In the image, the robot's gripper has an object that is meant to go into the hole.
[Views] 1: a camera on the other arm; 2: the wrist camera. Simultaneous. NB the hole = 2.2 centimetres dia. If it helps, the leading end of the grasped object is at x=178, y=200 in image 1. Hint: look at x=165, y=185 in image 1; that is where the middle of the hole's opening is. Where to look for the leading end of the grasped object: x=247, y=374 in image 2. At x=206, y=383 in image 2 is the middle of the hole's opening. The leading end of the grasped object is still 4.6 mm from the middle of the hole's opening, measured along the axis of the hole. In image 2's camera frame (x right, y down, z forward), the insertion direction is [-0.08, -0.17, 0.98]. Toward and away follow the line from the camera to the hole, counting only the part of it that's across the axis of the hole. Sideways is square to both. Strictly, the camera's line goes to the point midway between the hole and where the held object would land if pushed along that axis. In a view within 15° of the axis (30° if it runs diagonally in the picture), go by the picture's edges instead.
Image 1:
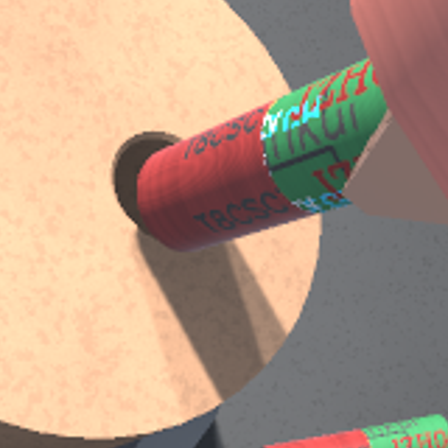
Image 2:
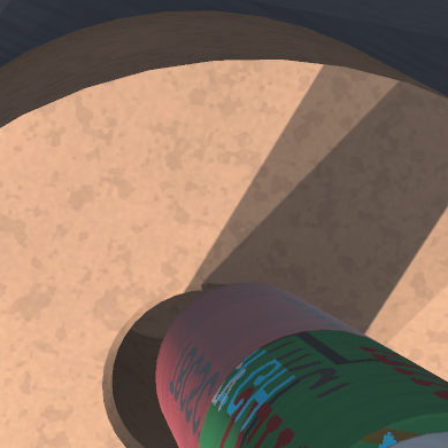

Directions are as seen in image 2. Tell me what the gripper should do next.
Tilt the object's tail end 5° to the left and 11° away from the viewer, pivoting on its tip. Move the object 5 mm to the left and 1 mm away from the viewer. Then slide it straight in.
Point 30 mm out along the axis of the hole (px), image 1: x=237, y=125
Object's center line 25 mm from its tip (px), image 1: x=261, y=169
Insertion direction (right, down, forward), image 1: [-0.28, 0.31, 0.91]
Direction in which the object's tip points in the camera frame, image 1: [-0.44, 0.18, 0.88]
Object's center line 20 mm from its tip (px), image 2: x=282, y=412
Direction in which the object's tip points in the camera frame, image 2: [-0.09, 0.04, 1.00]
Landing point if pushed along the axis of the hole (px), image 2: x=241, y=359
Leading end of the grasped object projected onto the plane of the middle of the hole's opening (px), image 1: x=168, y=208
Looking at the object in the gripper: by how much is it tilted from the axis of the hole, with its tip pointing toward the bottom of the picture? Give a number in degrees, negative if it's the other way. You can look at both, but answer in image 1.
-11
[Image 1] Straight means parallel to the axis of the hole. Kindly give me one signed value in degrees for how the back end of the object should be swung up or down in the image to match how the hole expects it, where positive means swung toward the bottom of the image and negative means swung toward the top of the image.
-11°
